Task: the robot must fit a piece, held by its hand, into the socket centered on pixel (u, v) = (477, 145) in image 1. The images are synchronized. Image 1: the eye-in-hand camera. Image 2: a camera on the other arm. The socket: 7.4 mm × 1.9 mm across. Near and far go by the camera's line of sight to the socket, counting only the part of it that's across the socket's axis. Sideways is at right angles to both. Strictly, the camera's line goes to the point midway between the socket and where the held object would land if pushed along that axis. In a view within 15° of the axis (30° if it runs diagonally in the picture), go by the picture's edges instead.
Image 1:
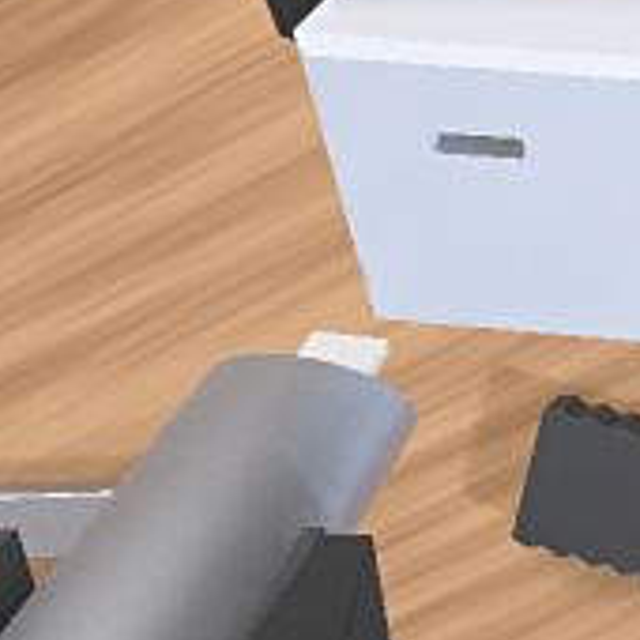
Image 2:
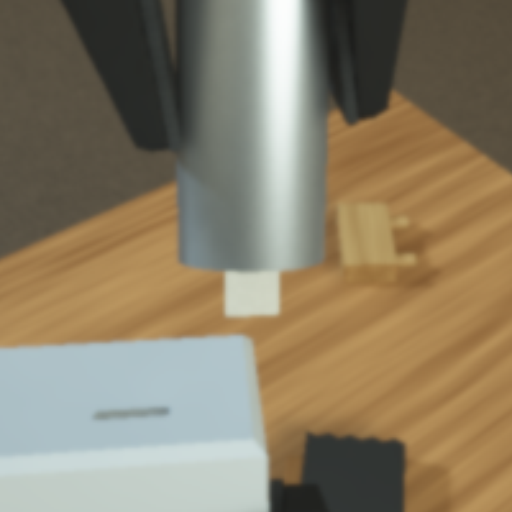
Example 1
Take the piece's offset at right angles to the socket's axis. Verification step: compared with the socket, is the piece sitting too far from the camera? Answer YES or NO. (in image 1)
YES
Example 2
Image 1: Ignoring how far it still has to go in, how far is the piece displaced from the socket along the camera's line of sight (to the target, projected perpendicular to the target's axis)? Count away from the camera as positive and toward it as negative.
+23 mm
